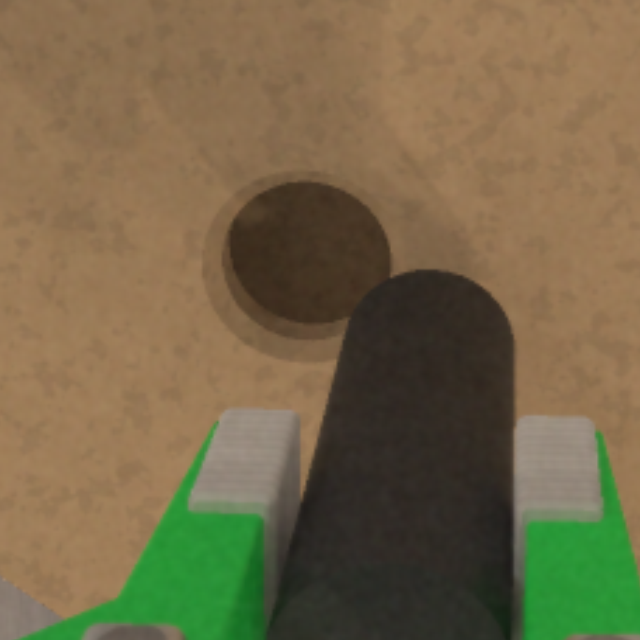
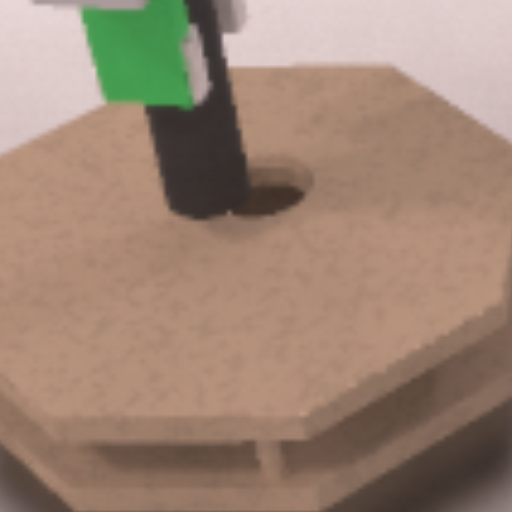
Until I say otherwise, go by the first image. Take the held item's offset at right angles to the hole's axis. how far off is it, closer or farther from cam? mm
farther, 3 mm
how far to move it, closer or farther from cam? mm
closer, 3 mm
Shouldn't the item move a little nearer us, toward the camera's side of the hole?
Yes
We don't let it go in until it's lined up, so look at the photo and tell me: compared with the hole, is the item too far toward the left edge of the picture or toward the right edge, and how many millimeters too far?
Toward the right edge, 16 mm
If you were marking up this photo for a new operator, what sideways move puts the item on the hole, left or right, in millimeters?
Left, 16 mm
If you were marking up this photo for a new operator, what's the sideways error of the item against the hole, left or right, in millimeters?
Right, 16 mm
